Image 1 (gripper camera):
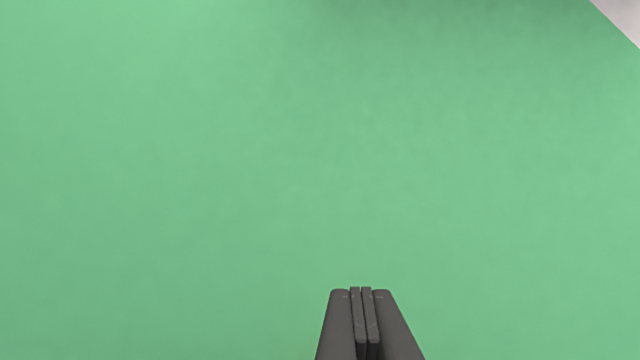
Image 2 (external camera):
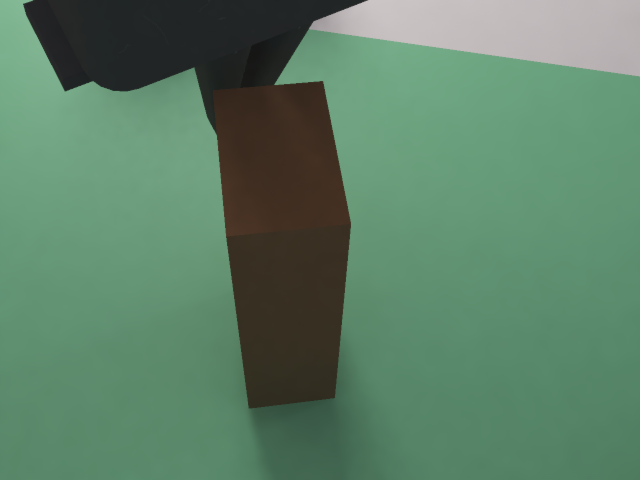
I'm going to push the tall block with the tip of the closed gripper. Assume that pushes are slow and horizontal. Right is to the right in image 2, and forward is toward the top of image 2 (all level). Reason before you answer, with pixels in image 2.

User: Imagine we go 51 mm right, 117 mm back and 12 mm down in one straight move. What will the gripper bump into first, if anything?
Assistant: Path of the gripper's tip: (228, 121) to (376, 441)
Height above the table: 50 mm to 37 mm
After 9 mm, a finger hits the tall block at (231, 89).
Answer: The tall block
